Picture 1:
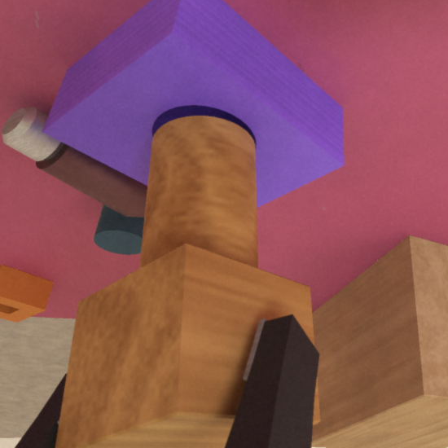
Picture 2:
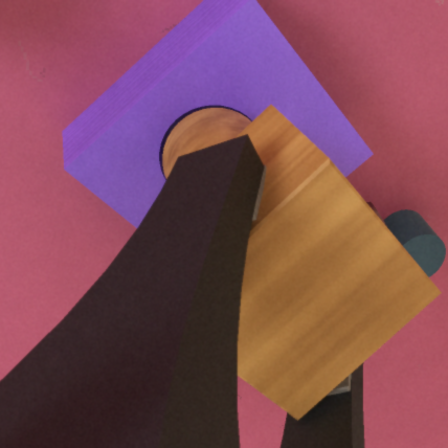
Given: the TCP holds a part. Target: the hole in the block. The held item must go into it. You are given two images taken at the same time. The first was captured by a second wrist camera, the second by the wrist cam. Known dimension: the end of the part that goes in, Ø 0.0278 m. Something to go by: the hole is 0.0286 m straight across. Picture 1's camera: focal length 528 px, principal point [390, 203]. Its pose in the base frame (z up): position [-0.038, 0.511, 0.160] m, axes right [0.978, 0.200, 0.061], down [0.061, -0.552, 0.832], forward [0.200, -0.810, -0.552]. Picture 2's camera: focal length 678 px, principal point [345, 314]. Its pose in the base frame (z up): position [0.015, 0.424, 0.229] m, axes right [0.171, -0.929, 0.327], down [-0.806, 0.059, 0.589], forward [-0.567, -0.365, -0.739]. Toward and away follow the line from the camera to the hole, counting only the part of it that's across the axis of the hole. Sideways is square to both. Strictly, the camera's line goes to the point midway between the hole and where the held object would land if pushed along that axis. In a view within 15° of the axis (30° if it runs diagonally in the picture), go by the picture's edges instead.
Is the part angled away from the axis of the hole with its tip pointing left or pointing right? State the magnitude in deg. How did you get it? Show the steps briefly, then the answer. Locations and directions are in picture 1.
Tip at [205, 148]
50 mm back along its center line: [199, 315]
If it were straight, that would be at [176, 313]
The difference has a component of 22.7 px right
At about 4.51 px/mm, that's 22.7 / 4.51 = 5.0 mm
Its back end leans asin(5.0 / 50) = 6° that way, so its tip points left
So: 6° left
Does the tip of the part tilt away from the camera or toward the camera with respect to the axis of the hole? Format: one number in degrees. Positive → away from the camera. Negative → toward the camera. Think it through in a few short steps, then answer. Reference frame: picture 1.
Tip at [205, 148]
50 mm back along its center line: [199, 315]
If it were straight, that would be at [176, 313]
The difference has a component of 0.9 px away from the camera
At about 1.62 px/mm, that's 0.9 / 1.62 = 0.6 mm
Its back end leans asin(0.6 / 50) = 1° that way, so its tip points toward the camera
So: -1
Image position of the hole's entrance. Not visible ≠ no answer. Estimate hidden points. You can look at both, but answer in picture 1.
[205, 140]
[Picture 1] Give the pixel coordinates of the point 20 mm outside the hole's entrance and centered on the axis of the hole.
[195, 197]
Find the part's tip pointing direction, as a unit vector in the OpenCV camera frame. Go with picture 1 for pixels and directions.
[-0.15, -0.85, 0.51]
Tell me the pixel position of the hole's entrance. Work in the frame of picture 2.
[213, 157]
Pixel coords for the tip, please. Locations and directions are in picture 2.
[216, 160]
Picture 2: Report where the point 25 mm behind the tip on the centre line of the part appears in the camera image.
[239, 195]
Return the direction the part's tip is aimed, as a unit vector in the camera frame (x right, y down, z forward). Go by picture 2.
[-0.37, -0.51, 0.78]
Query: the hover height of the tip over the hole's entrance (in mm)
2.8
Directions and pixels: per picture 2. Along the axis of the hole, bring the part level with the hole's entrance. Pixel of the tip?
[214, 156]
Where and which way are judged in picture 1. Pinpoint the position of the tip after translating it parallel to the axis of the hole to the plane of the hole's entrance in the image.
[206, 140]
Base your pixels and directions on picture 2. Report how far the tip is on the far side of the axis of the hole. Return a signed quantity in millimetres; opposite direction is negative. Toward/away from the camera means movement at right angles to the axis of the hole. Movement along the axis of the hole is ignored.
-0.3
